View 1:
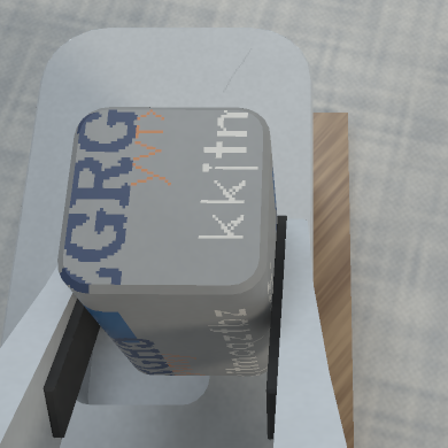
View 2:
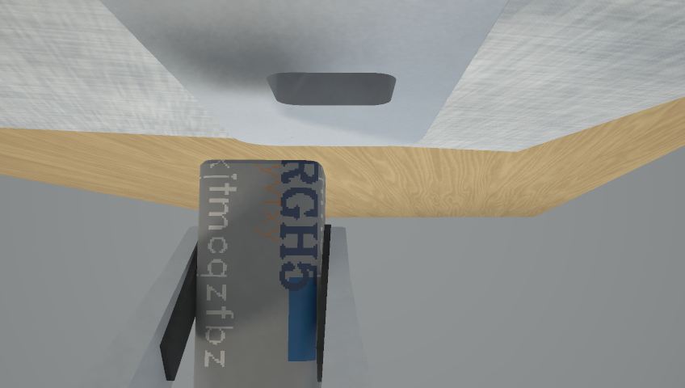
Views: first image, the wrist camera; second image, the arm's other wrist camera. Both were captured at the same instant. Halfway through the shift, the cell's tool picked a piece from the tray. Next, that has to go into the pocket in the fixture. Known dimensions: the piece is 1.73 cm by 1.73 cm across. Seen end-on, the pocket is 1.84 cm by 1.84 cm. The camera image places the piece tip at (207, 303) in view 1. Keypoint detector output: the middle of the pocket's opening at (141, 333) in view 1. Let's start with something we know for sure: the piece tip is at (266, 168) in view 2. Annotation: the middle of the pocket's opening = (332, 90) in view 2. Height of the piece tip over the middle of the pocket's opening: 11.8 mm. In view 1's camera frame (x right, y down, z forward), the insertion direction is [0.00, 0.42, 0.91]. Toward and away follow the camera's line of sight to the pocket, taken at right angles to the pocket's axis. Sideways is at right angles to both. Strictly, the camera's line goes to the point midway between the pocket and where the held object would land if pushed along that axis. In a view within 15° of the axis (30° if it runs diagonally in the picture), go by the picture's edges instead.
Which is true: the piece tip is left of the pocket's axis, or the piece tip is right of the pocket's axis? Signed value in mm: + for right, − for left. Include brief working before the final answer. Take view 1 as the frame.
Tip at (207, 303), pocket at (141, 333)
Gap along the axis ≈ 11.8 mm
Pushed straight in, it lands at (216, 328)
Its miss has a component of 68.5 px right
Scale that way ≈ 7.83 px/mm
Offset = 68.5 / 7.83 = 8.7 mm
Final answer: 8.7
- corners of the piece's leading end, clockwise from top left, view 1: (145, 239), (276, 240), (273, 371), (133, 370)
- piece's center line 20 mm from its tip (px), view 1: (185, 245)
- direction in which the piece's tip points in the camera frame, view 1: [0.00, 0.42, 0.91]
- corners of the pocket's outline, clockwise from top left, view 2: (263, 72), (398, 72), (389, 105), (278, 105)
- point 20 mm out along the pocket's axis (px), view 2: (331, 223)
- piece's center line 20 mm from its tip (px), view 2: (264, 302)
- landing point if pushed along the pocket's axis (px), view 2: (268, 91)

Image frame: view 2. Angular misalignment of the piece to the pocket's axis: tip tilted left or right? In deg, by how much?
0°

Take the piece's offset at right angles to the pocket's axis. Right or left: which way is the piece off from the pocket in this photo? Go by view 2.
It's off to the left.

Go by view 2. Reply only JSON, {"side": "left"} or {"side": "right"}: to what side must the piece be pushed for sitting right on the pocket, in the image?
{"side": "right"}

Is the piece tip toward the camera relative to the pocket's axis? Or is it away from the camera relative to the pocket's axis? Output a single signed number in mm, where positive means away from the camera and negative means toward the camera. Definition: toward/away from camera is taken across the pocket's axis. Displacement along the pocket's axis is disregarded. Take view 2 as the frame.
1.4
